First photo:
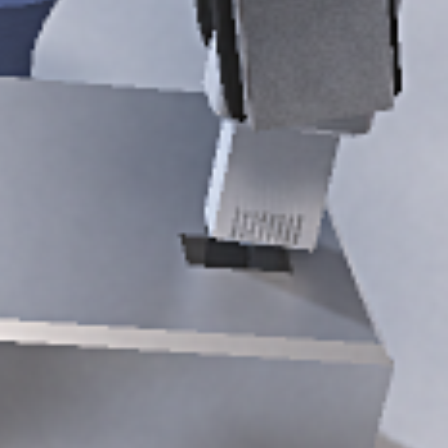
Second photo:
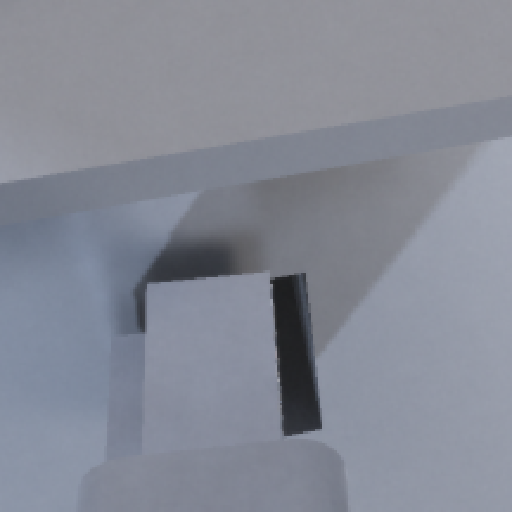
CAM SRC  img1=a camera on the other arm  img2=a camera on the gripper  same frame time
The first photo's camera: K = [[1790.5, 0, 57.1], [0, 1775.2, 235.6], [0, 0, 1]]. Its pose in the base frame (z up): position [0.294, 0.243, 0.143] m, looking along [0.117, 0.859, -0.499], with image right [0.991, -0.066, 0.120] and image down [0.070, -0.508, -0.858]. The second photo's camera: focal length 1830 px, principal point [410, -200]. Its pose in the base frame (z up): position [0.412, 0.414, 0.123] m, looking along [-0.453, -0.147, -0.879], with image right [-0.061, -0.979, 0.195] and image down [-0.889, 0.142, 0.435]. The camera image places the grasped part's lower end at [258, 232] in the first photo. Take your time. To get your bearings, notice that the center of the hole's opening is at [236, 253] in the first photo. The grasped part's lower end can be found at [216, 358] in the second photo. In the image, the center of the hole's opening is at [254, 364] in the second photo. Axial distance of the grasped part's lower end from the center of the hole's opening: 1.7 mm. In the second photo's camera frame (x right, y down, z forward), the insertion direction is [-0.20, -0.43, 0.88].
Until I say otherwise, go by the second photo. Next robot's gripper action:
Swing the grasped part's tail end 5° to the right, pivoting on its tip. Move the grasped part 2.0 mm to the right and 2.6 mm away from the viewer. Then slide it straight in.

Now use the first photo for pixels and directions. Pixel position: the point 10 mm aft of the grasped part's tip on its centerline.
[275, 151]

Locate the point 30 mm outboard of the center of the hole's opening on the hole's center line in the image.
[285, 7]

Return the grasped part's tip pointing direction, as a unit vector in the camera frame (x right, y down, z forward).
[-0.14, 0.89, 0.42]

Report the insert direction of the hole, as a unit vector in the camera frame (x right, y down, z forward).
[-0.12, 0.86, 0.50]

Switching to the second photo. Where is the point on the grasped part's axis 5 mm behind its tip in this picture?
[218, 423]

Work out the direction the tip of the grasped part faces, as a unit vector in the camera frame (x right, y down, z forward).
[-0.11, -0.42, 0.90]

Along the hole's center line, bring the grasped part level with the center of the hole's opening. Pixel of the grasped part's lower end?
[213, 337]

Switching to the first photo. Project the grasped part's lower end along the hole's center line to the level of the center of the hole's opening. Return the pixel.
[255, 245]

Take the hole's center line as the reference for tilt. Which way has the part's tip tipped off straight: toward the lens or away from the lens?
Toward the lens, by 5°.

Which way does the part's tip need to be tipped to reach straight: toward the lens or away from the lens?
Away from the lens, by 5°.
